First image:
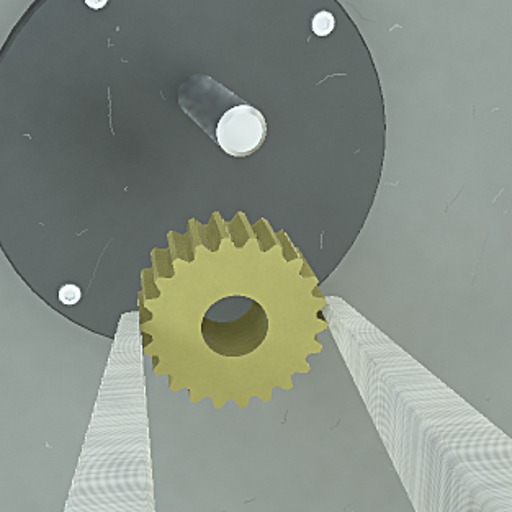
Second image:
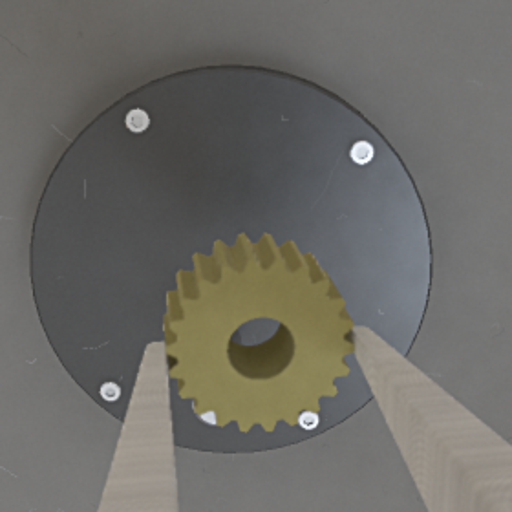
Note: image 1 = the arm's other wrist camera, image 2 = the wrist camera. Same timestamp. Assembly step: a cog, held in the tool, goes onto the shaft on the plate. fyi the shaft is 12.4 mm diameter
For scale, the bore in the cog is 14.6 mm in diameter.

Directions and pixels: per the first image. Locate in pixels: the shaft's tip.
[243, 132]
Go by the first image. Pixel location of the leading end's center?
[224, 294]
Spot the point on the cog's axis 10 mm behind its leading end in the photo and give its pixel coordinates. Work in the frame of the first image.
[229, 311]
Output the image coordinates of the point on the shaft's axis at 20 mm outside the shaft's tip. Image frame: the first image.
[267, 153]
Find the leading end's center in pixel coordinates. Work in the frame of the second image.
[250, 316]
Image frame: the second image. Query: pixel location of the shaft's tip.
[215, 408]
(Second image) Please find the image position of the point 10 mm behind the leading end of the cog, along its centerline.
[256, 333]
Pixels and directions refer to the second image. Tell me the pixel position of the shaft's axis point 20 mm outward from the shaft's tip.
[212, 445]
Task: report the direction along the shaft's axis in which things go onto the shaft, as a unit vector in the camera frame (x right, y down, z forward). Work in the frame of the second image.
[0.06, -0.37, 0.93]
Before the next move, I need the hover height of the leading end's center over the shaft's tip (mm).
19 mm
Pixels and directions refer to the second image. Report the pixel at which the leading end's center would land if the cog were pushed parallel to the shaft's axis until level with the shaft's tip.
[250, 290]
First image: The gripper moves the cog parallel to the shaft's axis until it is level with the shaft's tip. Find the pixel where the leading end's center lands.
[205, 264]
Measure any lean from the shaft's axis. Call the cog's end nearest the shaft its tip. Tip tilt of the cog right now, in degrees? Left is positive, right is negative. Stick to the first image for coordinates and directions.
-7°
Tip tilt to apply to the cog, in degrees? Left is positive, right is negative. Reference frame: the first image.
+7°
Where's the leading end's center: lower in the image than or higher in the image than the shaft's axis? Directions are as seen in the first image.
Lower
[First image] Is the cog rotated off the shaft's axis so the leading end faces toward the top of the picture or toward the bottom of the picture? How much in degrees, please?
Down, 1 deg
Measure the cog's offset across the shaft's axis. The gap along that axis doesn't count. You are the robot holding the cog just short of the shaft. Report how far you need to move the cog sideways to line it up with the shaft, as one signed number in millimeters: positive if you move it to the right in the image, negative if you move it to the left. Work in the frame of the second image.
-7 mm
